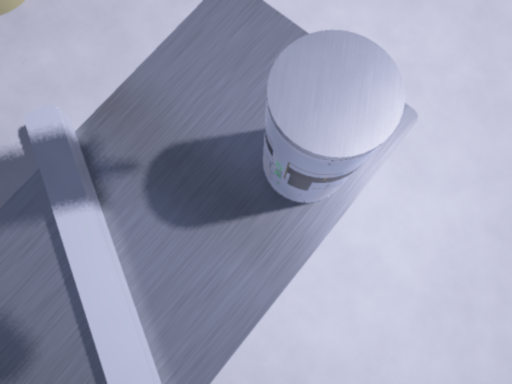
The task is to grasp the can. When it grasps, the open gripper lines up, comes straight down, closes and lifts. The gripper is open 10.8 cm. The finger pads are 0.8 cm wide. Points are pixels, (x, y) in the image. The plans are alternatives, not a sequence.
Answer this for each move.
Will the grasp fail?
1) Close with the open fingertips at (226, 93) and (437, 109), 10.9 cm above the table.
No.
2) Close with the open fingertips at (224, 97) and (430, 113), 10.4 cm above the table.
No.
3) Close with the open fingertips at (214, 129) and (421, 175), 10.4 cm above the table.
Yes.
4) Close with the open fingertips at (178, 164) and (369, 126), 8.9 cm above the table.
Yes.
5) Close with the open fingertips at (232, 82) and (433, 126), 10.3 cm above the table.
No.
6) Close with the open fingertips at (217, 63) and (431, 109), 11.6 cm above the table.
No.
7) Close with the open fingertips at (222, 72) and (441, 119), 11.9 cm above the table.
No.
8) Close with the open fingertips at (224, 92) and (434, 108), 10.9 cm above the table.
No.
